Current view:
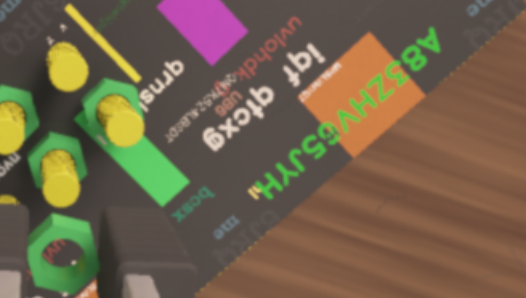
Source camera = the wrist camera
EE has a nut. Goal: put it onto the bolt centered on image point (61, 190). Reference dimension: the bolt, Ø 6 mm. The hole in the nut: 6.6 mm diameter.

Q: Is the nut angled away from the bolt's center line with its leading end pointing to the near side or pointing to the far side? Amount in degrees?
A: 0°
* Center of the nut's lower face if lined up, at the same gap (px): (63, 208)
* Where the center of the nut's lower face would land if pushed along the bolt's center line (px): (59, 225)
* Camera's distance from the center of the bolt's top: 11.0 cm
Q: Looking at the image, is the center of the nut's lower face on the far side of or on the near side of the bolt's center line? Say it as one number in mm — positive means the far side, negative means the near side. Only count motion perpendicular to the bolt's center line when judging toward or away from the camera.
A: +6
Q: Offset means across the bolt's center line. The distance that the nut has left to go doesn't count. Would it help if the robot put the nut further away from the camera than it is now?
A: No
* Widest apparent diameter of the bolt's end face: 36 px
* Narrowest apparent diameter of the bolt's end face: 34 px
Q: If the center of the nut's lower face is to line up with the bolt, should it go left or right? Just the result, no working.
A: Right
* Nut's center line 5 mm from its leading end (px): (63, 259)
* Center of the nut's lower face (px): (61, 247)
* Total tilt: 0°
